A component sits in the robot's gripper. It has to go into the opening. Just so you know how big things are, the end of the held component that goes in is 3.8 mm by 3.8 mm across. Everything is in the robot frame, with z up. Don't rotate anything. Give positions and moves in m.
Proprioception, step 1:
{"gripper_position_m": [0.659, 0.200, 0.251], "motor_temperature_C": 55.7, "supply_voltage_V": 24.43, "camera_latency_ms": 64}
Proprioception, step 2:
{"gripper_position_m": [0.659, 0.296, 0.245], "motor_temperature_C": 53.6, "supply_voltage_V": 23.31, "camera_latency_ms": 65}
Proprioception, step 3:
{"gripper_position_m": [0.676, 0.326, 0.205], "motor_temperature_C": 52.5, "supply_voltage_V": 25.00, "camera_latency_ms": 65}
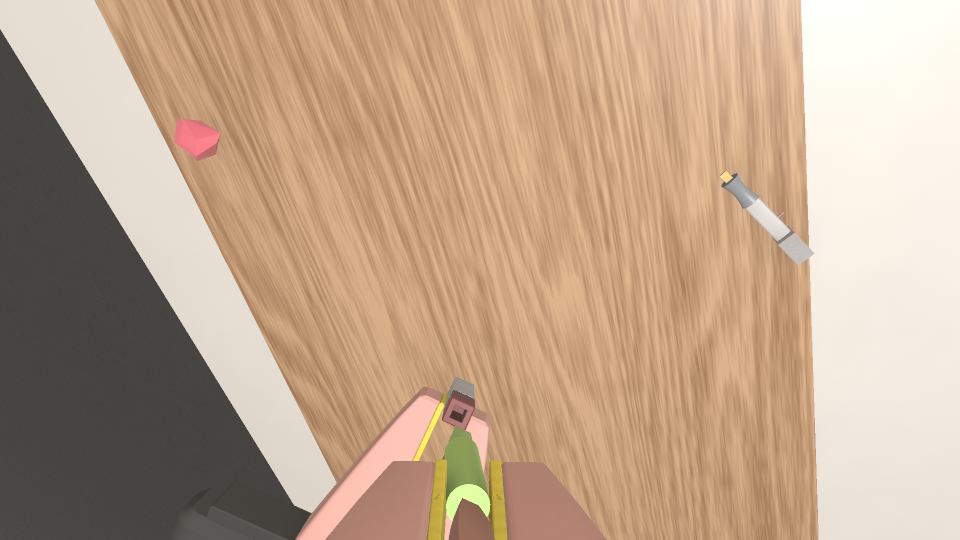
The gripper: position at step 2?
[0.659, 0.296, 0.245]

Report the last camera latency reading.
65 ms
